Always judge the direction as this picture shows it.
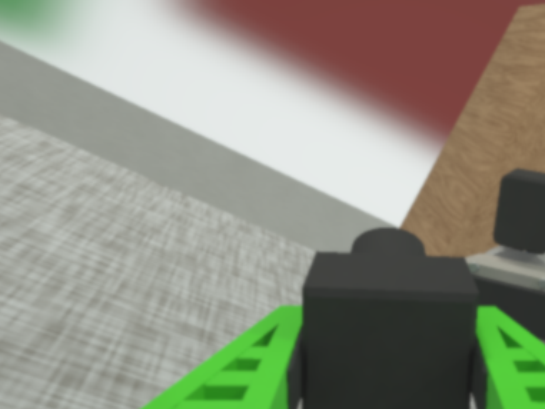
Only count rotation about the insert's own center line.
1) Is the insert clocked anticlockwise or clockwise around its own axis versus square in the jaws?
Clockwise
